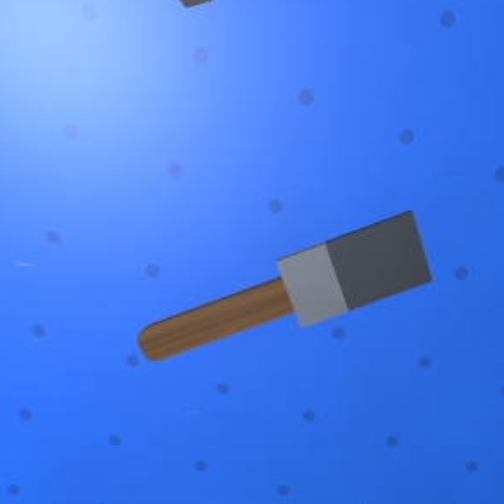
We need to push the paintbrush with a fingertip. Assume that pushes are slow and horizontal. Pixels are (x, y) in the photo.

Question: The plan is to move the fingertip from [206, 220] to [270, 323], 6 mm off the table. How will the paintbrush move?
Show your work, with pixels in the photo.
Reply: In the photo, it goes mostly down.
The center of mass is at [296, 291].
The push's line passes left of the center of mass.
Pushing down, left of the center of mass, turns it counterclockwise.
Answer: It slides, and turns counterclockwise by about 25° (seen from above).
